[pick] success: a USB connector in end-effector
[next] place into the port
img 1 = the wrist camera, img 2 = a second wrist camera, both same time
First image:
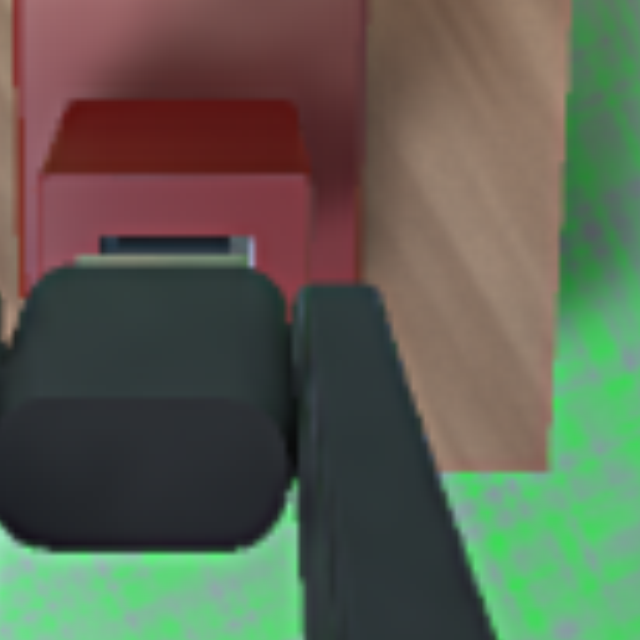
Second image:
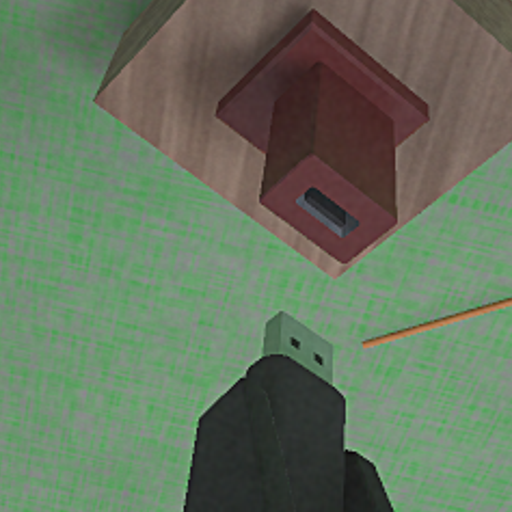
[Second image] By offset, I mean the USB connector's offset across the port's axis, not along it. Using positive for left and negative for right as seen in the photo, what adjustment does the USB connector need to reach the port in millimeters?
-3.5 mm

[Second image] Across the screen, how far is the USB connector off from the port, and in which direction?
3.5 mm to the left

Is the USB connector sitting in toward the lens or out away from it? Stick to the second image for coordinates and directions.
out

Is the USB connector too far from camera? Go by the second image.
Yes

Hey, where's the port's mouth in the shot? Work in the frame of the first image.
[174, 265]

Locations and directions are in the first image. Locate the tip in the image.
[162, 284]

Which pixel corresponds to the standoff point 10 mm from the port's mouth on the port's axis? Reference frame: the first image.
[172, 296]

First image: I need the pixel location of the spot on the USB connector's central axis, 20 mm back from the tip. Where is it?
[151, 367]

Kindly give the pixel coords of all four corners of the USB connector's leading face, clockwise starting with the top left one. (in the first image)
[77, 252], [248, 253], [247, 315], [78, 314]

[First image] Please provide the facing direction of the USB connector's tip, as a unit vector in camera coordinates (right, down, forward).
[0.02, -0.26, 0.97]

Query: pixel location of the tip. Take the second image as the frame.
[299, 334]

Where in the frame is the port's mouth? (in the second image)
[328, 212]

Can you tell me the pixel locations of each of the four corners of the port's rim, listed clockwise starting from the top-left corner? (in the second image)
[294, 201], [312, 185], [361, 223], [342, 238]

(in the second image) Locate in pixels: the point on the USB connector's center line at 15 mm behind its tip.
[295, 400]

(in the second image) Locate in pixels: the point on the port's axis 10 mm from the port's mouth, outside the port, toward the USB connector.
[326, 245]

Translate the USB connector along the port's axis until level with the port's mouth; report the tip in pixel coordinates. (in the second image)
[308, 230]

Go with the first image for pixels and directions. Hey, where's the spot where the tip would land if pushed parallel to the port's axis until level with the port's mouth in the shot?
[170, 196]
